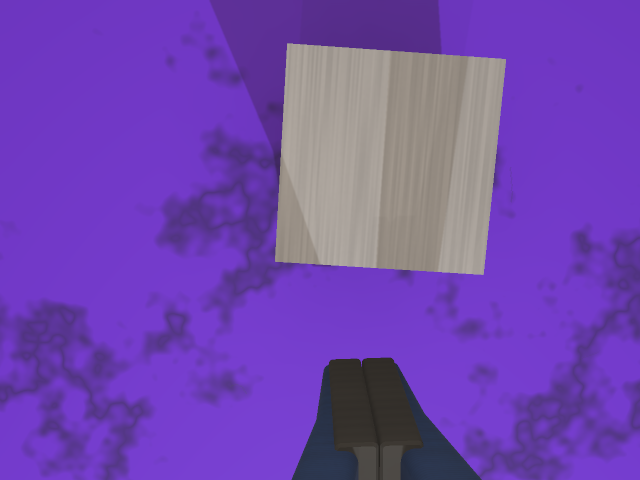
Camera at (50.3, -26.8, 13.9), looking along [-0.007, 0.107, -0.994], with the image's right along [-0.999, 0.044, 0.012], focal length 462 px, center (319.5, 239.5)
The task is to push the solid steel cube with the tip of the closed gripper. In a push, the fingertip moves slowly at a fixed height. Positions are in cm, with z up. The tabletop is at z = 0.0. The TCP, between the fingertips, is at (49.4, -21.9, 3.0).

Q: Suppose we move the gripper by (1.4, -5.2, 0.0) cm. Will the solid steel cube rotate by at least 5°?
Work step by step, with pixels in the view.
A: The push goes from (361, 388) to (293, 177).
In the view, it goes mostly up.
The center of mass is at (374, 167). Projected to the push's height, it's at (378, 165).
The push's line passes left of the center of mass.
Pushing up, left of the center of mass, turns it clockwise.
Answer: Yes.

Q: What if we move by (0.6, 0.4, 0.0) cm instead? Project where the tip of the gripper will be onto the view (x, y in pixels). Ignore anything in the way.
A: (338, 406)

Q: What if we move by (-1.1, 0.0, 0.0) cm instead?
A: (404, 386)

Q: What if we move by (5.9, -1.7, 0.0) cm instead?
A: (116, 334)

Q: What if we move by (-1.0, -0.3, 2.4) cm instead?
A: (422, 424)

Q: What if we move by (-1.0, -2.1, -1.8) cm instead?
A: (387, 287)

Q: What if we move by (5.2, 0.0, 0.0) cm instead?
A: (149, 398)
